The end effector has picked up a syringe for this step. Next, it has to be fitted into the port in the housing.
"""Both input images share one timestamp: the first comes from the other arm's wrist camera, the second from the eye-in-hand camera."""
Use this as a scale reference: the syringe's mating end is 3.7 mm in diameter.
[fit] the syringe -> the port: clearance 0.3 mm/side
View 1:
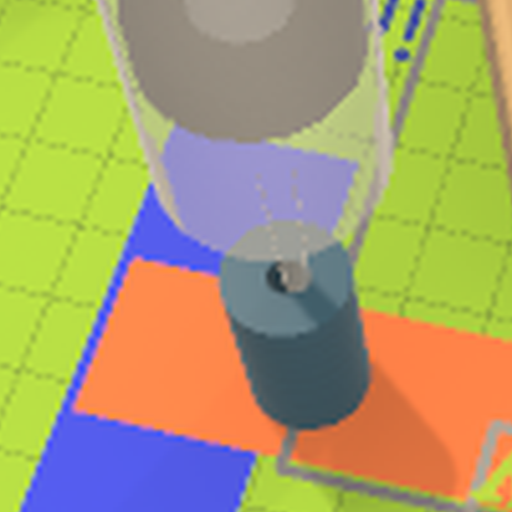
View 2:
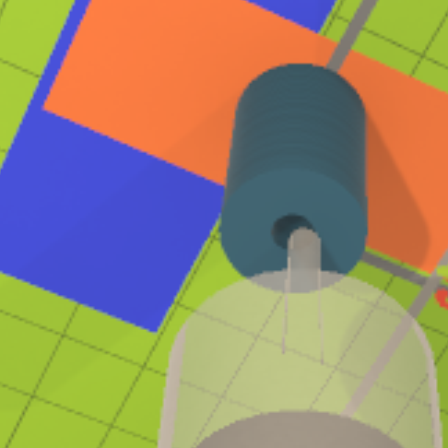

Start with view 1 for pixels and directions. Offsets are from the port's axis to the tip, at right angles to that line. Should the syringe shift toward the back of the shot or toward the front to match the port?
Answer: Toward the back

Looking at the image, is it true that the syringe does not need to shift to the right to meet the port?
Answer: Yes

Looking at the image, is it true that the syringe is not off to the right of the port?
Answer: No
